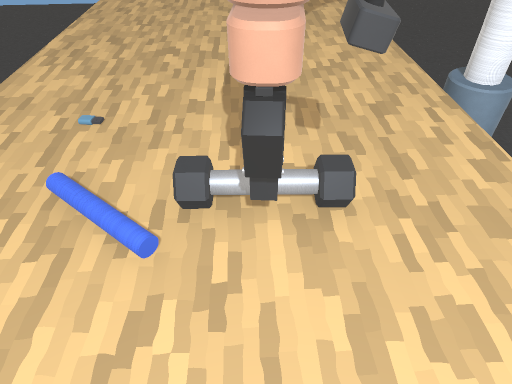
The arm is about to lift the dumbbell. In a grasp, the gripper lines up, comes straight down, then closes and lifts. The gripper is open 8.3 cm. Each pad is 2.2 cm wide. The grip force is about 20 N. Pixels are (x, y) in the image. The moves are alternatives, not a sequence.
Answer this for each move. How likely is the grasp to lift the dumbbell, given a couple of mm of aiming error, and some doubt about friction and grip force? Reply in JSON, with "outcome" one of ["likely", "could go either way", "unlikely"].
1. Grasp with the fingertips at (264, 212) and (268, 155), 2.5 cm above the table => {"outcome": "could go either way"}
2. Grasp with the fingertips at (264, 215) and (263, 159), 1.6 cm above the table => {"outcome": "likely"}
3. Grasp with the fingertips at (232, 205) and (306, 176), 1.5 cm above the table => {"outcome": "unlikely"}
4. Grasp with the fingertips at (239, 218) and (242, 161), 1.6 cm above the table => {"outcome": "likely"}
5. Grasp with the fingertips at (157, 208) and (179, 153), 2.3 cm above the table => {"outcome": "unlikely"}
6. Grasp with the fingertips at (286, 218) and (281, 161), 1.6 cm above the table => {"outcome": "likely"}
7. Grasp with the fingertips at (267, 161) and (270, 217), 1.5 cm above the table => {"outcome": "likely"}
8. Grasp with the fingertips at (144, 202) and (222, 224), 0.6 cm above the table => {"outcome": "unlikely"}
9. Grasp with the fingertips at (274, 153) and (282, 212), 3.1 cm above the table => {"outcome": "unlikely"}
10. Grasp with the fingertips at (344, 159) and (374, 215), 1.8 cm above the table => {"outcome": "unlikely"}
